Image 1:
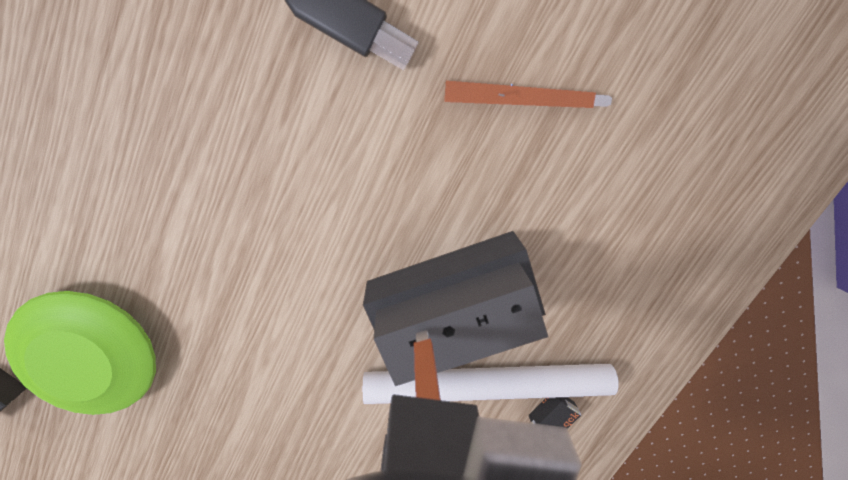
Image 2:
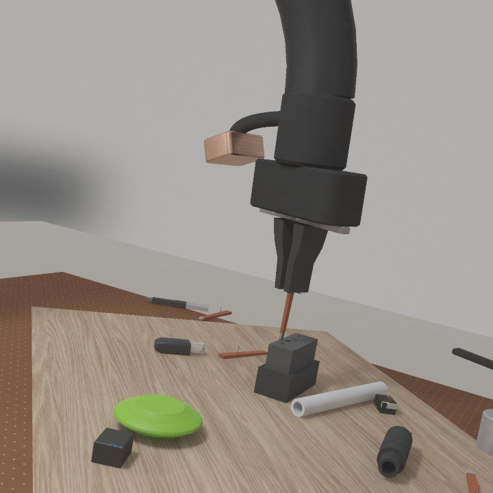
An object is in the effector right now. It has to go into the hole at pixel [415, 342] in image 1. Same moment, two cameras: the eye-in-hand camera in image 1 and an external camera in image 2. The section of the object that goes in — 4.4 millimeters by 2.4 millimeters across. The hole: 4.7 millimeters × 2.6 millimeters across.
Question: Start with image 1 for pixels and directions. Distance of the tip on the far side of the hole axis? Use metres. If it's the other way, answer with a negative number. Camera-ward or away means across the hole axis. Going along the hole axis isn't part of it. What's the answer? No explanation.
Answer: -0.0051
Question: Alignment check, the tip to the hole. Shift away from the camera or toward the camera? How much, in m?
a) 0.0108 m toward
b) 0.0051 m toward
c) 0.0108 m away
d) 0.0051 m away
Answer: d
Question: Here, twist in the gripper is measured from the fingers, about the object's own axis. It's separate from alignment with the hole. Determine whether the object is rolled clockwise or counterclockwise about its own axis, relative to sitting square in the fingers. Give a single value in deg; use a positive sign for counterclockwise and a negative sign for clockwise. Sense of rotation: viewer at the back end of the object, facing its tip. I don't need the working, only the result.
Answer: +25
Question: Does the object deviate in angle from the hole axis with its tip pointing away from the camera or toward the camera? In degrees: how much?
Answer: toward, 2°
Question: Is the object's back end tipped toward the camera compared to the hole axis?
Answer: no
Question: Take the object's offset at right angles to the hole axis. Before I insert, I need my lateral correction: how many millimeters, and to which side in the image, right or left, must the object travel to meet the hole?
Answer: 2.8 mm, left
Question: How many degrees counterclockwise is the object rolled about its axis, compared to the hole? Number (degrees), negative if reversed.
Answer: -3
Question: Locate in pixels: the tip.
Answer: [422, 332]
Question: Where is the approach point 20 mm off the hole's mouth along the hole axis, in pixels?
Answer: [417, 375]
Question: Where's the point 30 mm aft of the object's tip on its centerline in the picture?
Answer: [427, 385]
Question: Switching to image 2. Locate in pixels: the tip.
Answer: [280, 340]
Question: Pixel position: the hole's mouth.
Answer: [282, 343]
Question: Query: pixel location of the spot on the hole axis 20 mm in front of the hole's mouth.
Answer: [286, 322]
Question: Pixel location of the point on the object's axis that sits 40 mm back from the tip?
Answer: [289, 298]
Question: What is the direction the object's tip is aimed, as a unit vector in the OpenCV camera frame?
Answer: [-0.19, 0.97, 0.15]
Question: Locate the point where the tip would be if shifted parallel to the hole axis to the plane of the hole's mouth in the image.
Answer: [280, 341]
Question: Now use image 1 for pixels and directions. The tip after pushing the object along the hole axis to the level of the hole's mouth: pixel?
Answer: [422, 330]
